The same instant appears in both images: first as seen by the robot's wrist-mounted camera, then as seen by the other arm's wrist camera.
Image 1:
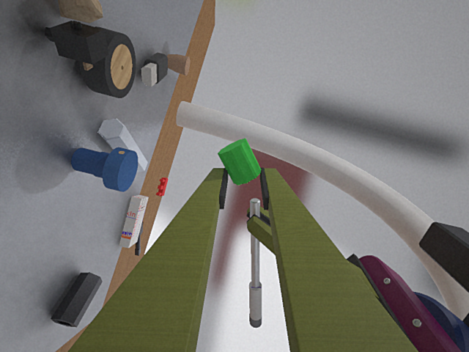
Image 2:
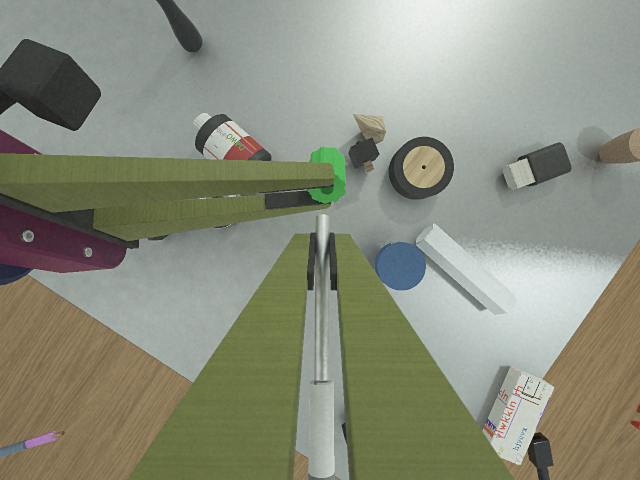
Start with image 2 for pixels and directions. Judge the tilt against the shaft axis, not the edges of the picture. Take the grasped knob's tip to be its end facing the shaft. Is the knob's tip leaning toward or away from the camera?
It's leaning toward the camera.

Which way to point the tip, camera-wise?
Away from the camera.

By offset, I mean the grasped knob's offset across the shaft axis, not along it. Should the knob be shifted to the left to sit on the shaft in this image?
Yes

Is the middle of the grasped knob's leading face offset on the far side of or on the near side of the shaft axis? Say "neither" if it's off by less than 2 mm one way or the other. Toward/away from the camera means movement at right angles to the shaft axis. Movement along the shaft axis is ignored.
far side

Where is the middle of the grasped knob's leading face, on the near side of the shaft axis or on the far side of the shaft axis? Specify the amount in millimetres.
far side, 4 mm
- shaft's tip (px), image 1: (255, 200)
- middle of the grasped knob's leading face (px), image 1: (247, 176)
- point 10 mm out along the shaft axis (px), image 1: (254, 185)
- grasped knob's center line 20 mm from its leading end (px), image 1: (232, 147)
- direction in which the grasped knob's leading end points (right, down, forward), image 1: [0.45, 0.84, 0.30]
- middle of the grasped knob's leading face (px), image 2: (326, 189)
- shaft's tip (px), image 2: (322, 215)
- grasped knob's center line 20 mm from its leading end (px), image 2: (326, 163)
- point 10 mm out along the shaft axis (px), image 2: (322, 194)
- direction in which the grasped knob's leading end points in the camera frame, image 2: [-0.01, 0.77, -0.64]
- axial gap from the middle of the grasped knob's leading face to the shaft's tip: 15 mm
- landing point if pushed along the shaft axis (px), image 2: (326, 218)
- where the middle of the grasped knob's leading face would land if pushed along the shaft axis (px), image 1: (248, 198)
